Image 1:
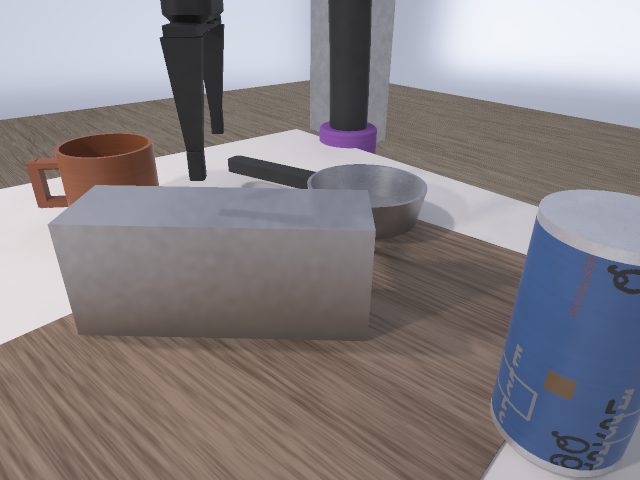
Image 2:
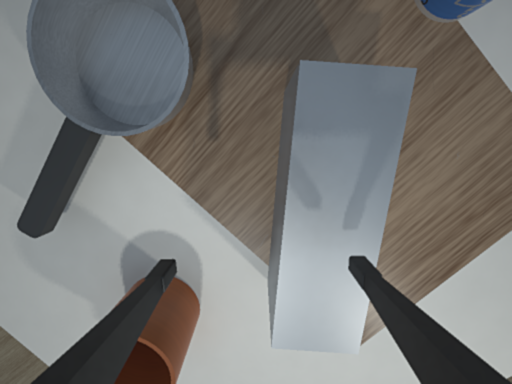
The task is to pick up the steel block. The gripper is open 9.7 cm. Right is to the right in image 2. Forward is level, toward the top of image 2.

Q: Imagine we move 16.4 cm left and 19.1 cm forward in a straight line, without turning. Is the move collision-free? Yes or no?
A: Yes
